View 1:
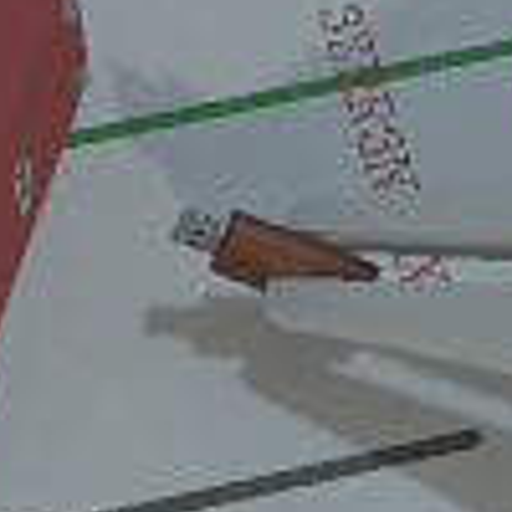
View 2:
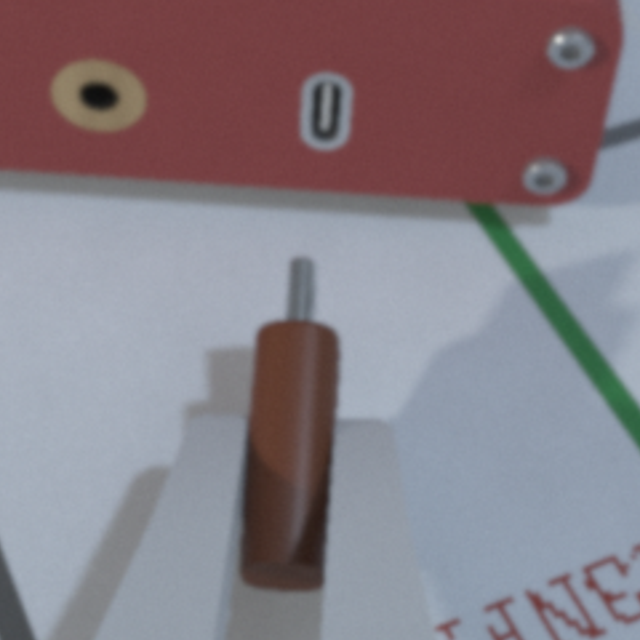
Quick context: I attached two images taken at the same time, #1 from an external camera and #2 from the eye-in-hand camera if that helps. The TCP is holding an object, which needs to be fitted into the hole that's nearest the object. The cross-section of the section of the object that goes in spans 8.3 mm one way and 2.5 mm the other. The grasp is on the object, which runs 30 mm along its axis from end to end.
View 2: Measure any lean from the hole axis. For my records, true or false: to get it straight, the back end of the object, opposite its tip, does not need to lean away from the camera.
True
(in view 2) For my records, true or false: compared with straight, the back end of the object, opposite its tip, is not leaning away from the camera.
False
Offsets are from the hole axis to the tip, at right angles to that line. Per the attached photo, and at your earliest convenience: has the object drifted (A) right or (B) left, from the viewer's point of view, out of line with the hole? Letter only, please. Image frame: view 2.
B
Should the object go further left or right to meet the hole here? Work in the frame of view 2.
right
